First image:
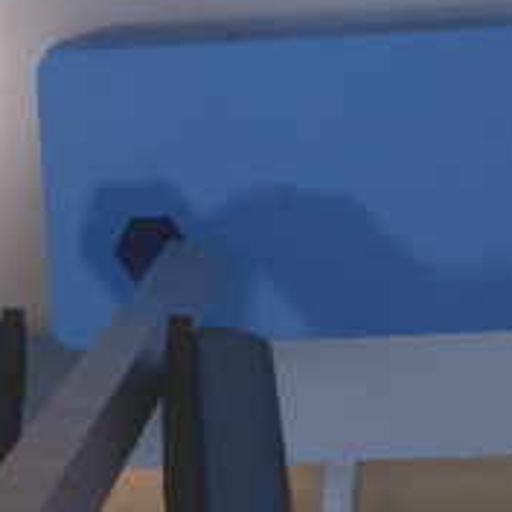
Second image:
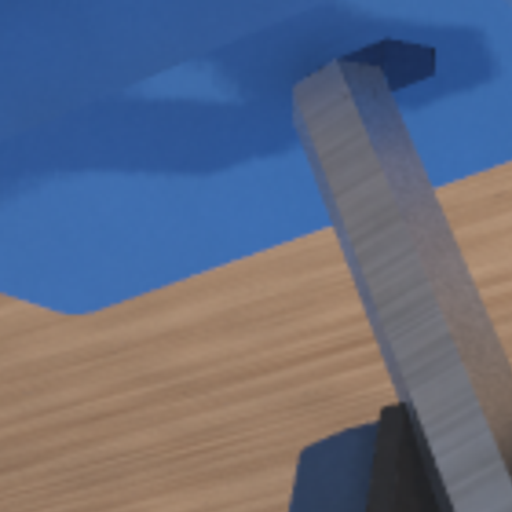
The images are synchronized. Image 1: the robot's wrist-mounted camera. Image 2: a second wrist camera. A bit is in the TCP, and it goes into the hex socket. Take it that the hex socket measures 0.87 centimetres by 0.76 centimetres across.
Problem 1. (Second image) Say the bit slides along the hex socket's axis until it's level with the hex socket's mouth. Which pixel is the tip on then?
[332, 72]

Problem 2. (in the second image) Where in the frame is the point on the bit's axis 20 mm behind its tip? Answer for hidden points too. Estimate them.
[420, 301]

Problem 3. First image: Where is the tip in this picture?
[188, 270]

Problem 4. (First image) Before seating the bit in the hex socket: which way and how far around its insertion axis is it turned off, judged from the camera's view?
clockwise 5°

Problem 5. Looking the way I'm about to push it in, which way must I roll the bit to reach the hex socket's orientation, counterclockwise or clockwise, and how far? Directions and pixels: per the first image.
Counterclockwise, 5°.

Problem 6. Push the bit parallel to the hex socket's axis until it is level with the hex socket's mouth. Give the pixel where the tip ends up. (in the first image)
[187, 267]

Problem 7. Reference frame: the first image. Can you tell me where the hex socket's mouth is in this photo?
[152, 249]

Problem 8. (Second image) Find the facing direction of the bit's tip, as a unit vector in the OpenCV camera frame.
[-0.36, -0.74, 0.57]

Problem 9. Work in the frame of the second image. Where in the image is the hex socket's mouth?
[387, 66]

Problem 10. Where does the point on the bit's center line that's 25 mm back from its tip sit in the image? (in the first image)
[133, 357]

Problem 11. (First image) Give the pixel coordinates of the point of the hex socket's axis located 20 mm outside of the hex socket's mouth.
[160, 308]

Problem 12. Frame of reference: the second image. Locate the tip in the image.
[334, 88]

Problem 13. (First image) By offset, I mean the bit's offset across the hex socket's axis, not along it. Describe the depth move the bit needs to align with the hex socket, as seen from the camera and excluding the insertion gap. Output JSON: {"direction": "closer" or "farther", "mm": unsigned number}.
{"direction": "closer", "mm": 3}

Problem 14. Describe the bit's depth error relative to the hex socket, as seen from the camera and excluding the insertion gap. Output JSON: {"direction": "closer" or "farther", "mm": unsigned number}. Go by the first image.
{"direction": "farther", "mm": 3}

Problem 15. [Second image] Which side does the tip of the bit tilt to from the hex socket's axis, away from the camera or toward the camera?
Away

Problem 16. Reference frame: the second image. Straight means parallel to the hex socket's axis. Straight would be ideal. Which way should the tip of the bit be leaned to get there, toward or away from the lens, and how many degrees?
Toward the lens, 8°

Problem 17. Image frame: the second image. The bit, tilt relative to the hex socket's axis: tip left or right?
Left
